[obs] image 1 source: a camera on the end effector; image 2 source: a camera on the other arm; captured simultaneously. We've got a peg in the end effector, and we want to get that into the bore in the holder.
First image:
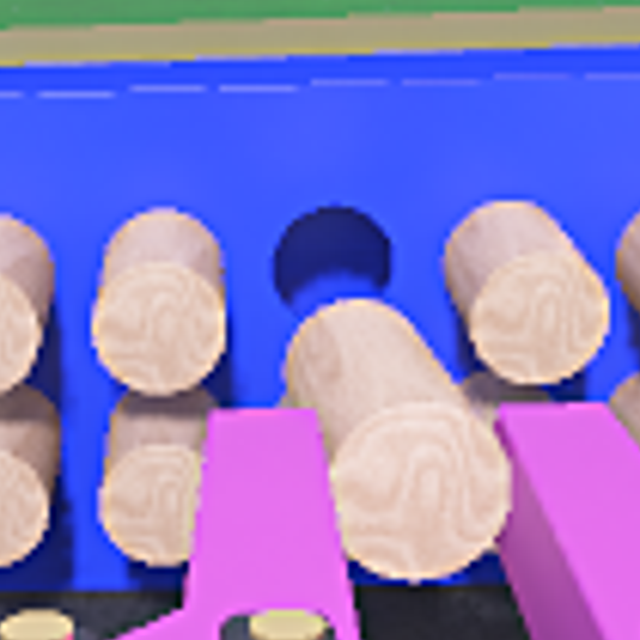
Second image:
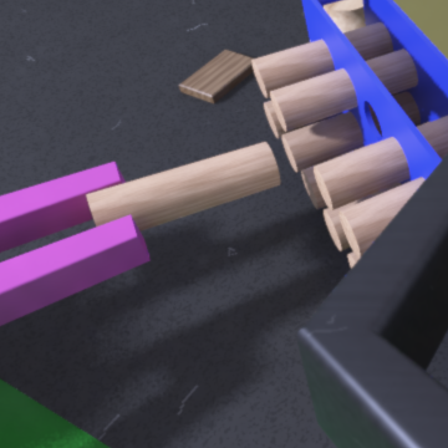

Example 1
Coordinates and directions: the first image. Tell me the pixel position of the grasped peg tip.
[354, 370]

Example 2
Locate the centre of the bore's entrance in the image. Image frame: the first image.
[332, 267]

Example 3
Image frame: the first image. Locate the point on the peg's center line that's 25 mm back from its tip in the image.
[381, 421]

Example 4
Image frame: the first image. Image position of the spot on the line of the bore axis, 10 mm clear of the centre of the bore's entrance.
[338, 287]

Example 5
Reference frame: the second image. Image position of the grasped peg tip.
[271, 163]

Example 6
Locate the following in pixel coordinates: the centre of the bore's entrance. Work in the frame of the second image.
[372, 121]

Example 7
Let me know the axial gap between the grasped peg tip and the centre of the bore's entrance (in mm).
36

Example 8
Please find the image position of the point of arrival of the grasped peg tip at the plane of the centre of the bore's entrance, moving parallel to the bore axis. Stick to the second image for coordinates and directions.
[373, 126]

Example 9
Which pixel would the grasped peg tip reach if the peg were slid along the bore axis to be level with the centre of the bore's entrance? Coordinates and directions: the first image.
[332, 286]

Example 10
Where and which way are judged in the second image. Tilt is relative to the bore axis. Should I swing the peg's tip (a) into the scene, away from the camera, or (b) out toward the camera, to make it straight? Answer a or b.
b

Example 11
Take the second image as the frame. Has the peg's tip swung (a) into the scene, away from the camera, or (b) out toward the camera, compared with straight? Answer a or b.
a

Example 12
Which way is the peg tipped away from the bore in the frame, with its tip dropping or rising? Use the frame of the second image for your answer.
dropping

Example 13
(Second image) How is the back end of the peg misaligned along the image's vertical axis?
Tilted up

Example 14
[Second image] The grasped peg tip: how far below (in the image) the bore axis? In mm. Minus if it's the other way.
+2

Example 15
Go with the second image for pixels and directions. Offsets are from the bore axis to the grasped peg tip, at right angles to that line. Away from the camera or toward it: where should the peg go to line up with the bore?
Toward it

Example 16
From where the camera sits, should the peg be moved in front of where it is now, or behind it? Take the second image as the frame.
in front
